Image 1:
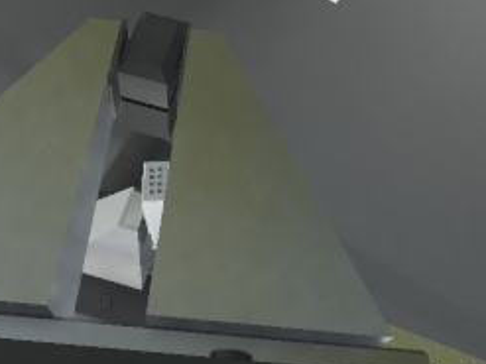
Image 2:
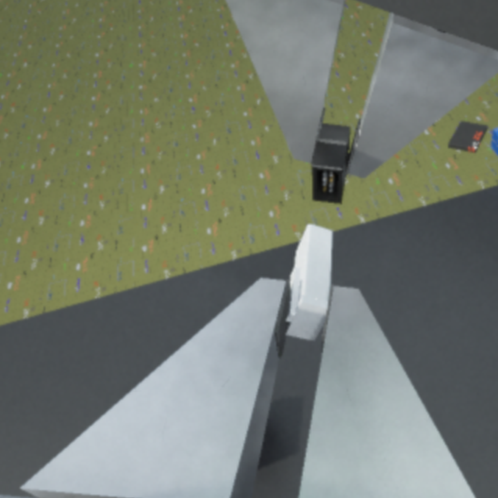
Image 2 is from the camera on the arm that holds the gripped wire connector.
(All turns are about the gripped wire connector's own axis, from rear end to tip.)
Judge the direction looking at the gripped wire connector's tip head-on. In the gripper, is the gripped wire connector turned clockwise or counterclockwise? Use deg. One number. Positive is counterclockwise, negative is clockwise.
+19
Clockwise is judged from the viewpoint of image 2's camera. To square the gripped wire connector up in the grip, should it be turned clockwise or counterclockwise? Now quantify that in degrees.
counterclockwise, 19°
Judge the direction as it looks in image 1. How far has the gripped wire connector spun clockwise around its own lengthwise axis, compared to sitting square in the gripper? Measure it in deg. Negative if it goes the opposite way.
-19
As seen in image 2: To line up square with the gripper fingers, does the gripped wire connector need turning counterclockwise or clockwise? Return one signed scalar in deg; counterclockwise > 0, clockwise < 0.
+19
